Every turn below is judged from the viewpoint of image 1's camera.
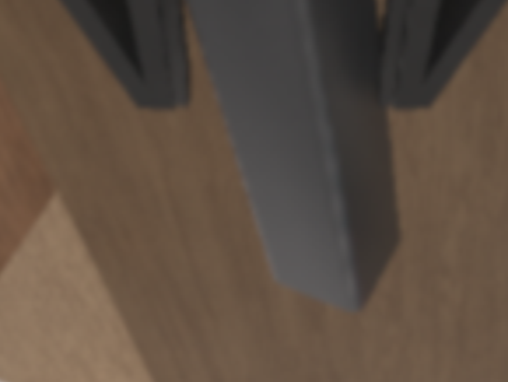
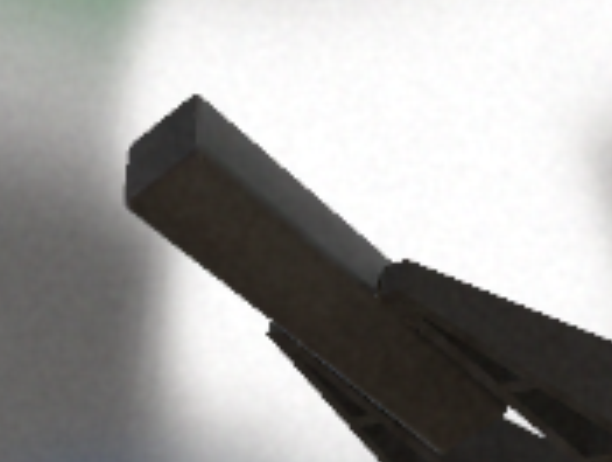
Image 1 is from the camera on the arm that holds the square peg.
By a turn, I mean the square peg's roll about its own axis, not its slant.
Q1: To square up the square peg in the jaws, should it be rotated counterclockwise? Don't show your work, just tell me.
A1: yes

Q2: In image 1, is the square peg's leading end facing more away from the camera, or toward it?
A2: away

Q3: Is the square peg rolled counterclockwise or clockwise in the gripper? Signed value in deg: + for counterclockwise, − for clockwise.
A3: -28
